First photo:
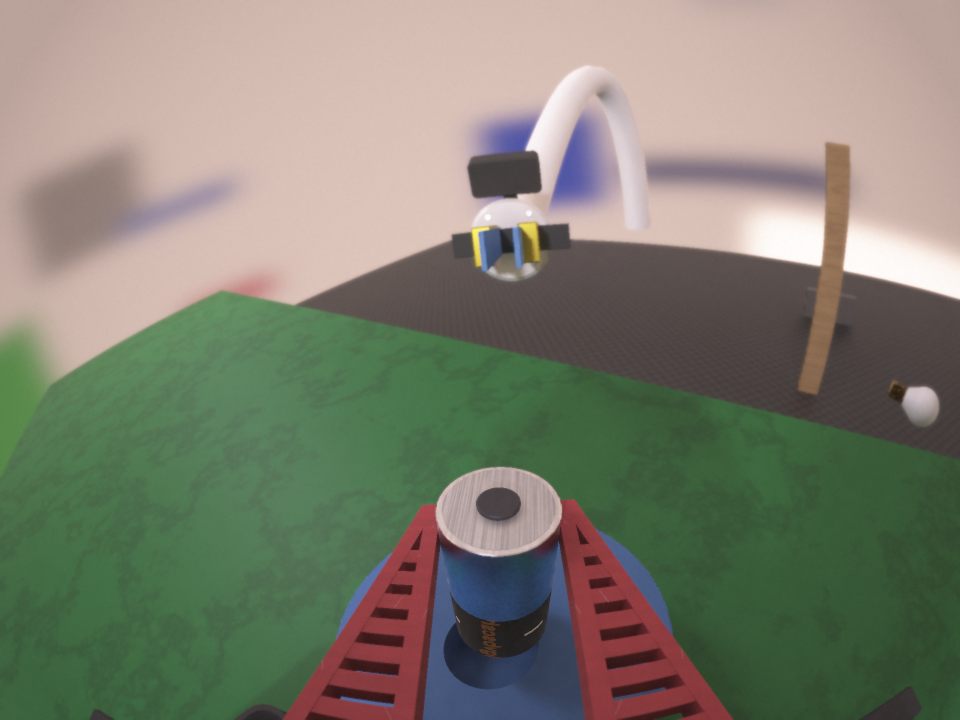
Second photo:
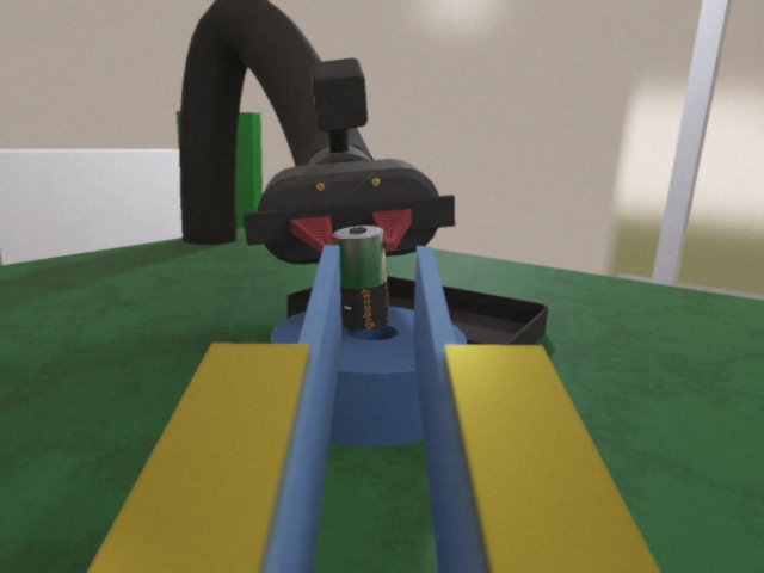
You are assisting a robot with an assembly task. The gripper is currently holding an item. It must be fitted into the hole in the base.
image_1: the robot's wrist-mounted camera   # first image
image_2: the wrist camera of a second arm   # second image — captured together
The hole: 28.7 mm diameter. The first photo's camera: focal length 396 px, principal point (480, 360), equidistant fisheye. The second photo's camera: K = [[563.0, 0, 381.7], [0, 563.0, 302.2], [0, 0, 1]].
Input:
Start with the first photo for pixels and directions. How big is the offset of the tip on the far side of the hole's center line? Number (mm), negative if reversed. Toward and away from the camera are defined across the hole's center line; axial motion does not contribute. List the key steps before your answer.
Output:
The first photo: tip at (501, 619), hole at (490, 646)
The second photo: tip at (365, 321), hole at (372, 331)
Let g be the gap along the axis, d the offset away from the first photo's camera, and s the offset to the right in the first photo
s ≈ 5.9 mm
In the first photo it looks 6.5 mm out along the axis: 0.37 g + 0.93 d - 0.06 s = 6.5
In the second photo it looks 5.2 mm out along the axis: 0.94 g - 0.31 d - 0.13 s = 5.2
Solving: g = 7.8 mm, d = 4.3 mm
Answer: 4.3
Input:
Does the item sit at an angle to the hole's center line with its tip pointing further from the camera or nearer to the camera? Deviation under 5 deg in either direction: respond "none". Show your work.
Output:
Tip at (501, 619)
50 mm back along its center line: (498, 505)
If it were straight, that would be at (470, 518)
The difference has a component of 5.2 px further from the camera
At about 3.69 px/mm, that's 5.2 / 3.69 = 1.4 mm
Its back end leans asin(1.4 / 50) = 2° that way, so its tip points nearer to the camera
Answer: none
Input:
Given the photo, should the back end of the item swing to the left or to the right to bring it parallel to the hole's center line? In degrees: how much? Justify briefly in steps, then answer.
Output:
Tip at (501, 619)
50 mm back along its center line: (498, 505)
If it were straight, that would be at (470, 518)
The difference has a component of 31.0 px to the right
At about 4.94 px/mm, that's 31.0 / 4.94 = 6.3 mm
Its back end leans asin(6.3 / 50) = 7° that way, so its tip points to the left
Answer: 7 deg left
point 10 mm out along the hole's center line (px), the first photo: (485, 635)
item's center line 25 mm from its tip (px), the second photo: (362, 277)
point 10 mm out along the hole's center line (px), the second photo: (372, 314)
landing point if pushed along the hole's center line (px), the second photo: (365, 334)
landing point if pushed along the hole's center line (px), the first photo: (504, 629)
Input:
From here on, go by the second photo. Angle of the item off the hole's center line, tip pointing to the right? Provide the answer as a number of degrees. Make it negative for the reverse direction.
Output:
6
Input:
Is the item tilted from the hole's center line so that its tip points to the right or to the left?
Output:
right
